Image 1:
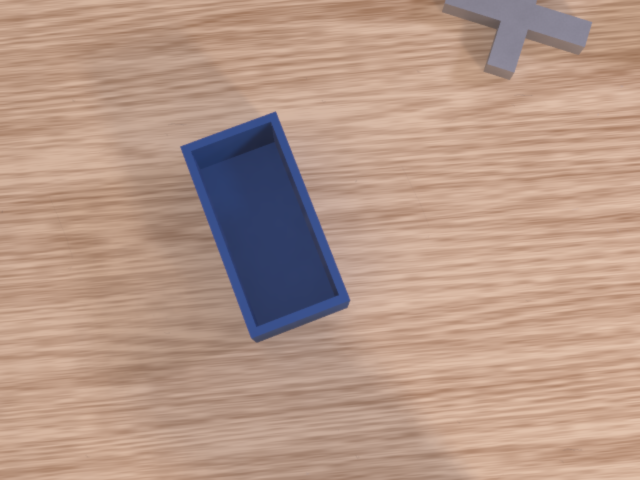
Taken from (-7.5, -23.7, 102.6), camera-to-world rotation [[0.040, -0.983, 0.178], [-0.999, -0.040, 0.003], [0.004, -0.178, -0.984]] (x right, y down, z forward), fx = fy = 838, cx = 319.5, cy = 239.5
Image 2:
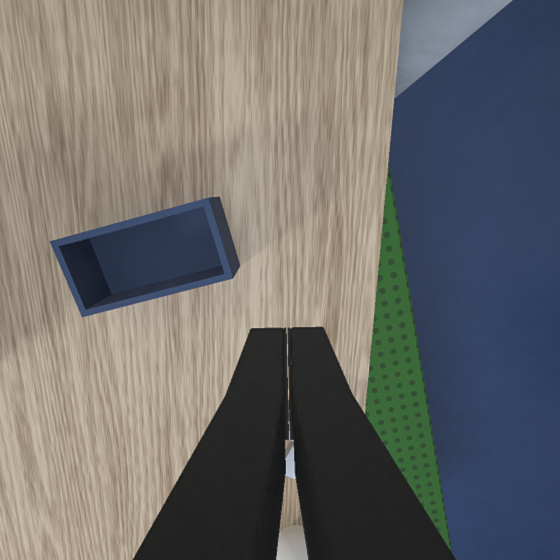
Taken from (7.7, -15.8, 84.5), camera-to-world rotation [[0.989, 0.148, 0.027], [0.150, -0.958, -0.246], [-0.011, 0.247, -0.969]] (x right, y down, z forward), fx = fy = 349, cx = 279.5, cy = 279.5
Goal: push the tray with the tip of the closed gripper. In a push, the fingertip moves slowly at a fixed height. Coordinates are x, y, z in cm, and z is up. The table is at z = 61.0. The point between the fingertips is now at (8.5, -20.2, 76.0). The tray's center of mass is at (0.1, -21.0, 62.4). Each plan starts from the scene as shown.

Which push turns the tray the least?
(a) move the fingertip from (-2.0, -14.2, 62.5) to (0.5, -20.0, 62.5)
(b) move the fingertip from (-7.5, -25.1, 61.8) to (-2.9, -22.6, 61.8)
(b)

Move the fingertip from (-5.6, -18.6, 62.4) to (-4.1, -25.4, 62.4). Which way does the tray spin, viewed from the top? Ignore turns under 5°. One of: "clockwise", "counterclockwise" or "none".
counterclockwise
